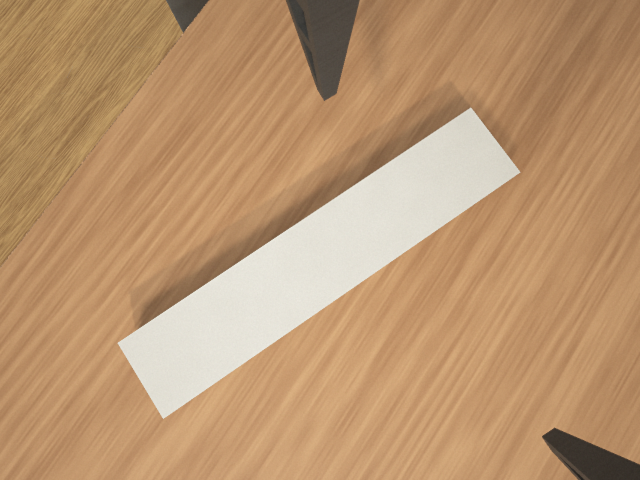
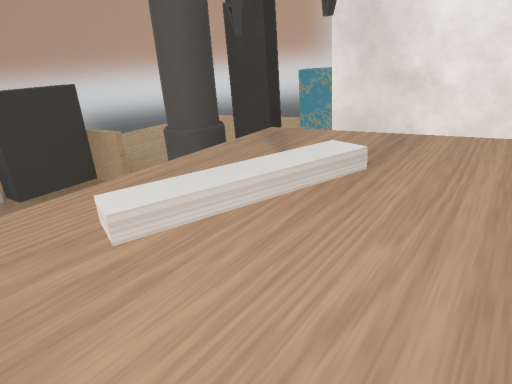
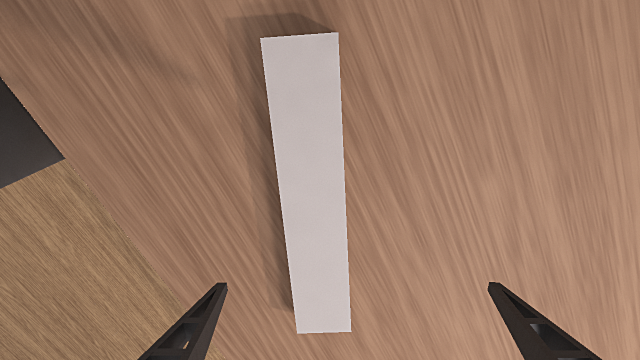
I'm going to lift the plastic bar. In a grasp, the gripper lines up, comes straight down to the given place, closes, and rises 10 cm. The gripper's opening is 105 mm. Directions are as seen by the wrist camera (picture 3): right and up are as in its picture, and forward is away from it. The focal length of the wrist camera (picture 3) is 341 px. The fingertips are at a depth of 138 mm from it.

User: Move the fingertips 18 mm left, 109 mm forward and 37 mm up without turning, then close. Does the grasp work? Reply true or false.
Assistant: true

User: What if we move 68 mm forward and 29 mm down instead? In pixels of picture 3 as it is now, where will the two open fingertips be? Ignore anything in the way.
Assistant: (257, 299) and (432, 299)

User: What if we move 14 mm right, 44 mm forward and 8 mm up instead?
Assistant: (276, 245) and (474, 245)
